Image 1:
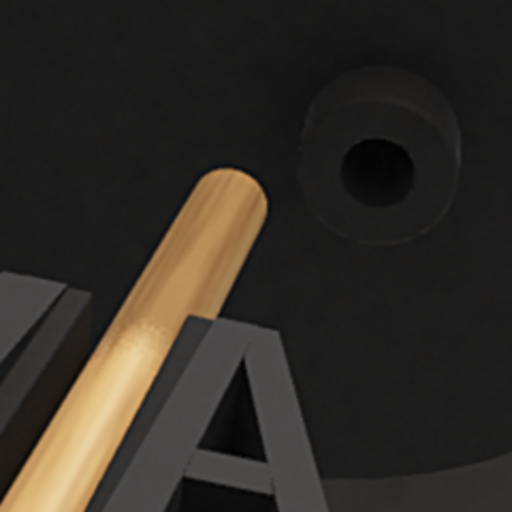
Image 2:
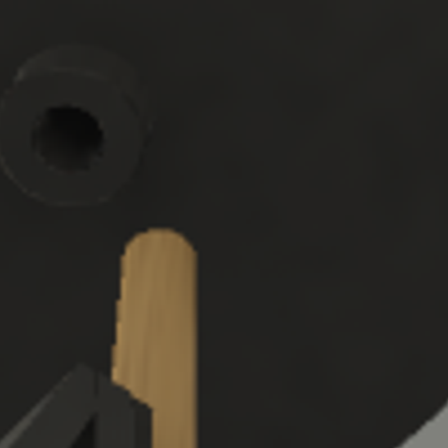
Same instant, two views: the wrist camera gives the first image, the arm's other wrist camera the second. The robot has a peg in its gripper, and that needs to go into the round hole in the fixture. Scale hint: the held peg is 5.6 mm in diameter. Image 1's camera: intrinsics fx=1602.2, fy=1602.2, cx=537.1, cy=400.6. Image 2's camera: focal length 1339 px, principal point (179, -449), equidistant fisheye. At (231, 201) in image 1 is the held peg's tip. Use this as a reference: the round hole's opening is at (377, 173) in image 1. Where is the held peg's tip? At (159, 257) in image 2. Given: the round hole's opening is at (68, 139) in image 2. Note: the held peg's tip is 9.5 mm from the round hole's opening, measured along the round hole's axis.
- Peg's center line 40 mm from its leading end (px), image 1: (71, 491)
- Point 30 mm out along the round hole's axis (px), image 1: (354, 360)
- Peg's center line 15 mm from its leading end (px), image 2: (154, 360)
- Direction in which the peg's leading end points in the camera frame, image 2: [0.01, 0.00, 1.00]
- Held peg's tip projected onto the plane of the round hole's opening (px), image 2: (169, 209)
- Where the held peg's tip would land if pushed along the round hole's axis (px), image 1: (246, 151)
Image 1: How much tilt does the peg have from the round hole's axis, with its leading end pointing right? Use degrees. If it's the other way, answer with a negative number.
5
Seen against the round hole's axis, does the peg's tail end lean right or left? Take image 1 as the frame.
Left
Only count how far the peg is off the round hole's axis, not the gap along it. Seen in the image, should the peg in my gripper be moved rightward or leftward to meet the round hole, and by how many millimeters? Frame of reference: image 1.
Rightward, 10.7 mm
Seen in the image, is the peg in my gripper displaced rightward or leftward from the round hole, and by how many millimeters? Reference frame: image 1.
Leftward, 10.7 mm
